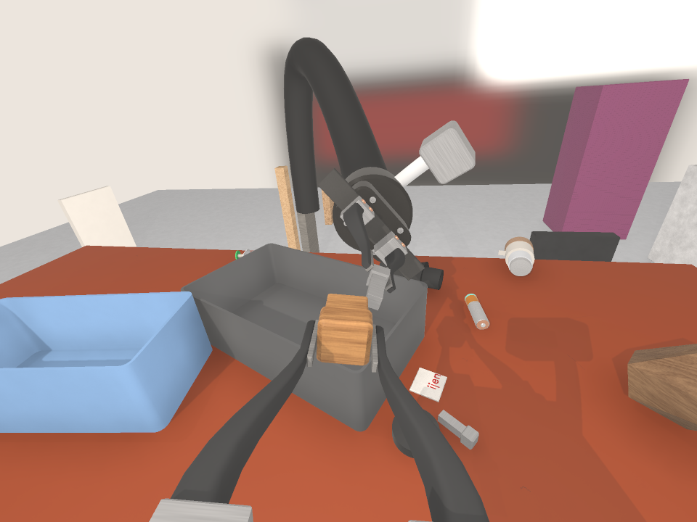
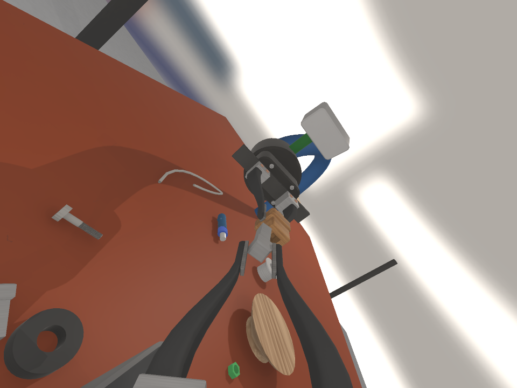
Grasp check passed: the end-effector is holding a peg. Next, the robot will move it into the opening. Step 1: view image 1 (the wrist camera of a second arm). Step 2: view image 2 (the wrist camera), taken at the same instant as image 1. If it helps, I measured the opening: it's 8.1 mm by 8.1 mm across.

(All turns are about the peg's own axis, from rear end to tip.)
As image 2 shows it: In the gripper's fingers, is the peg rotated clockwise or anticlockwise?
clockwise

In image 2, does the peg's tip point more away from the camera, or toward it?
away

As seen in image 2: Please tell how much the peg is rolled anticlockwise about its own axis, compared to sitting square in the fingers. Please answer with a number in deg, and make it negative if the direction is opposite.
-32
